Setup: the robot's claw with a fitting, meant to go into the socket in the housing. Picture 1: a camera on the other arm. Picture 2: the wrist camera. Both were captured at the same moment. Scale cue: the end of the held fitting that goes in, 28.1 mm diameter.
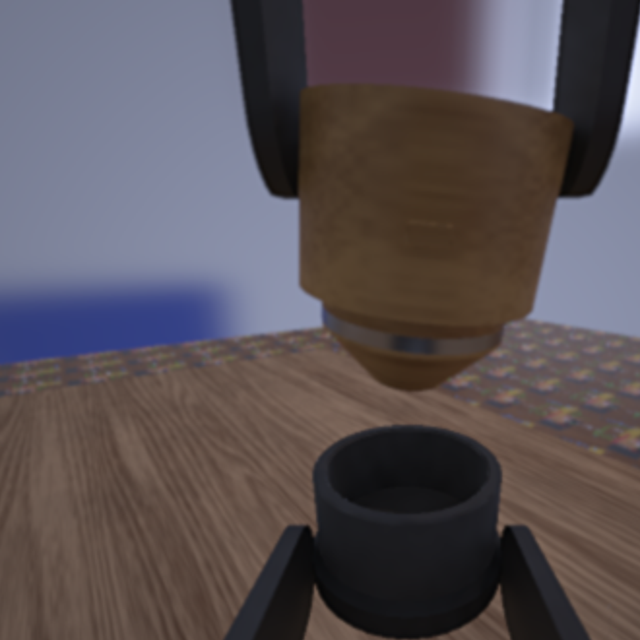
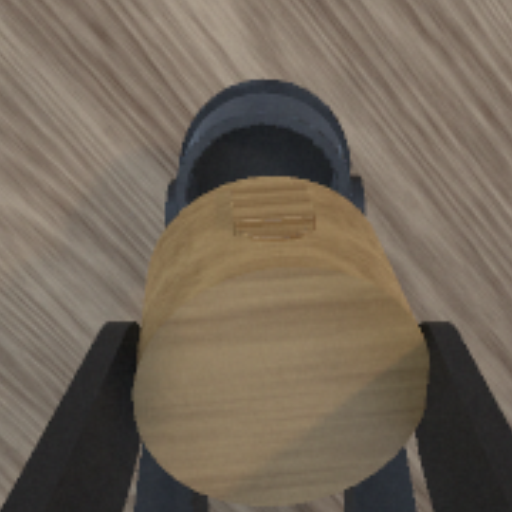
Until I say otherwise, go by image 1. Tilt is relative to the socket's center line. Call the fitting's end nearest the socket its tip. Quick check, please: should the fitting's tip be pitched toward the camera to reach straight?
Yes

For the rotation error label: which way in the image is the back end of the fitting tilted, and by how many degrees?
Right, 6°

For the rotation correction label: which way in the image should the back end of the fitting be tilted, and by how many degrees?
Left, 6°

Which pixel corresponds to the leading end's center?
(407, 376)

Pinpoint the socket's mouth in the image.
(407, 463)

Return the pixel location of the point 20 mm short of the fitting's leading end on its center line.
(421, 250)

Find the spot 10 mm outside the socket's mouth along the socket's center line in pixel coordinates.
(407, 413)

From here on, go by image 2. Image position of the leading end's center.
(260, 236)

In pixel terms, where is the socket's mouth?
(263, 198)

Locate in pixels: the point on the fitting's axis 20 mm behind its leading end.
(271, 308)

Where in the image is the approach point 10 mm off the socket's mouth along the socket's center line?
(261, 219)

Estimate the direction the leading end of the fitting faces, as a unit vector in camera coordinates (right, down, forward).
[-0.11, -0.36, 0.93]

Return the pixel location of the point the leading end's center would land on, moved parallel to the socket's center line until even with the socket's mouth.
(263, 198)

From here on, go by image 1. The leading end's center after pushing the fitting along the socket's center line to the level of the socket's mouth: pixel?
(407, 464)
